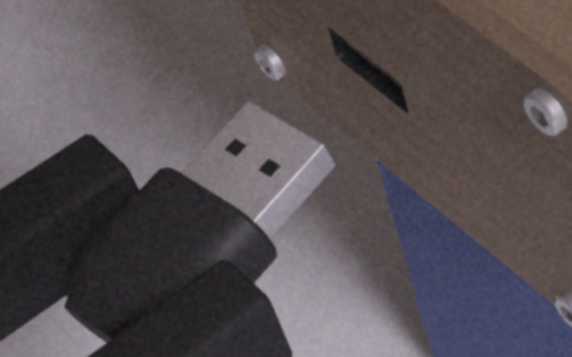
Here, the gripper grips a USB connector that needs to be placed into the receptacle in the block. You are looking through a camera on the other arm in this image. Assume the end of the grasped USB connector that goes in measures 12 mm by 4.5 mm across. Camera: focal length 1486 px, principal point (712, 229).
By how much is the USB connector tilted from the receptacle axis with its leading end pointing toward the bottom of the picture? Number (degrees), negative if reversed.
-12
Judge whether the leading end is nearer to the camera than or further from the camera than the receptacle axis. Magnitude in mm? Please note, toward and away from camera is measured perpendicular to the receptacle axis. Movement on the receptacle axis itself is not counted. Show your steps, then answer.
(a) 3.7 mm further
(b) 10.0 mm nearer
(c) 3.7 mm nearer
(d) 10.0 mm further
Leading end at (292, 132), receptacle at (368, 70)
Gap along the axis ≈ 8.2 mm
Pushed straight in, it lands at (349, 92)
Its miss has a component of 28.4 px further from the camera
Scale that way ≈ 2.84 px/mm
Offset = 28.4 / 2.84 = 10.0 mm
=> d
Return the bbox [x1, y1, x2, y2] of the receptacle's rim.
[326, 25, 409, 115]
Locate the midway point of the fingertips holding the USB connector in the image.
(190, 243)
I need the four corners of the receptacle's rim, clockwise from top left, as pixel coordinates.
(326, 25), (401, 83), (409, 115), (336, 57)
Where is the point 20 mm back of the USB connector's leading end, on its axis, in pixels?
(172, 263)
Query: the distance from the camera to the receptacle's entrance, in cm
17.1 cm
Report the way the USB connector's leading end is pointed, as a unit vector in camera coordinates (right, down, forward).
[0.56, -0.74, 0.37]
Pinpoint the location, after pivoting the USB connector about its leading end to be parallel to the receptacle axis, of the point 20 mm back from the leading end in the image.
(145, 235)
